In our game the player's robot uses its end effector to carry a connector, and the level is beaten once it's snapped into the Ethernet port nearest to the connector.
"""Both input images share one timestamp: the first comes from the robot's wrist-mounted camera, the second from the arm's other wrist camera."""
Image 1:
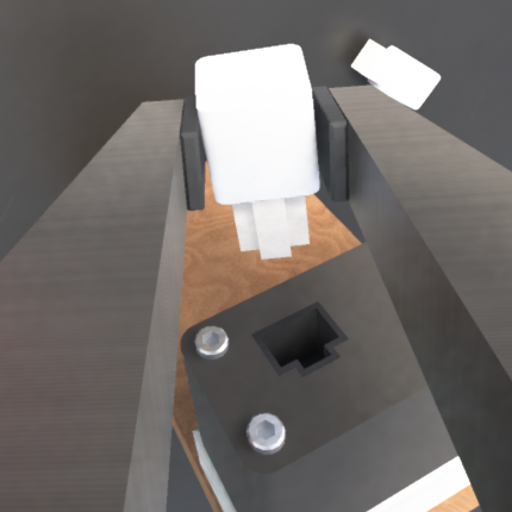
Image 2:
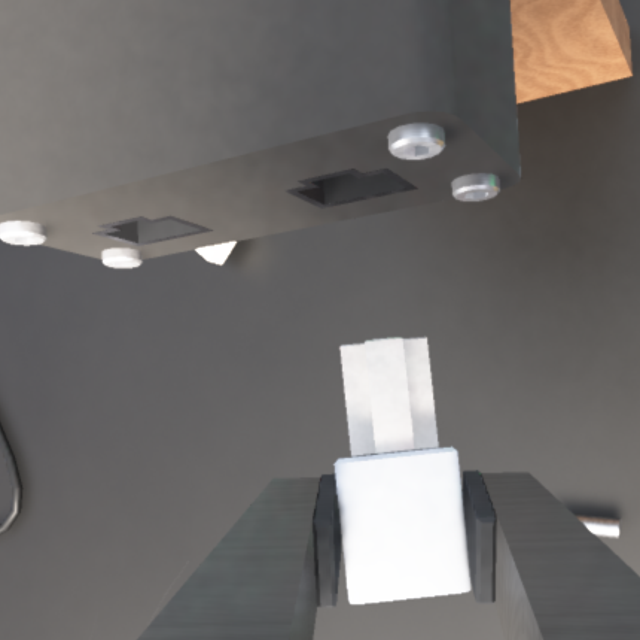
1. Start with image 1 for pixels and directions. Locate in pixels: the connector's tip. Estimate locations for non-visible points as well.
[273, 234]

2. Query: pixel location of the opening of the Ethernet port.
[299, 336]

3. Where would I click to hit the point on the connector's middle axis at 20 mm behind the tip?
[260, 147]

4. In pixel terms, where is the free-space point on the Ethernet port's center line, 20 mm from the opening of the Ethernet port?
[295, 263]

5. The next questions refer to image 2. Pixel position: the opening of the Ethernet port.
[352, 189]

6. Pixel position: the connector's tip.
[383, 344]

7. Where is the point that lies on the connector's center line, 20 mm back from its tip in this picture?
[398, 489]

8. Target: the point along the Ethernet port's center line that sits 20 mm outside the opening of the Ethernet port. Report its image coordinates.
[361, 345]

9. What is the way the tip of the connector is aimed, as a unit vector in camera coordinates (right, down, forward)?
[-0.10, -0.99, 0.03]

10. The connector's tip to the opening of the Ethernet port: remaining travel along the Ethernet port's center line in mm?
19 mm

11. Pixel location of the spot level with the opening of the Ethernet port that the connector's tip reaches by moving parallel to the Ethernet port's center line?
[375, 205]

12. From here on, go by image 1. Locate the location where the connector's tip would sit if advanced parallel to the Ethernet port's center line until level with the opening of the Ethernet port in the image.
[278, 303]

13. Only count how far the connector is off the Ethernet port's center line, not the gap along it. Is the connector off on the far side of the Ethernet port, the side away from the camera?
Yes

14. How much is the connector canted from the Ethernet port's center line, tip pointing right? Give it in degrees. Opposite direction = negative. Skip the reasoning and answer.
3

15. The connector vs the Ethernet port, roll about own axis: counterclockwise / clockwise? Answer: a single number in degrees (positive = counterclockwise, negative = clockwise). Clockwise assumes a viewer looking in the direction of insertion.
-26

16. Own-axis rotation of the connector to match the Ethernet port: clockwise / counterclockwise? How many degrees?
Counterclockwise, 26°

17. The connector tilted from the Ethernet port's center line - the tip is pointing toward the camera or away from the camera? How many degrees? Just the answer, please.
Away, 1°

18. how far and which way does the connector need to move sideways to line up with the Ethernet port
3 mm right

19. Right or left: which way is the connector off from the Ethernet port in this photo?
It's off to the left.
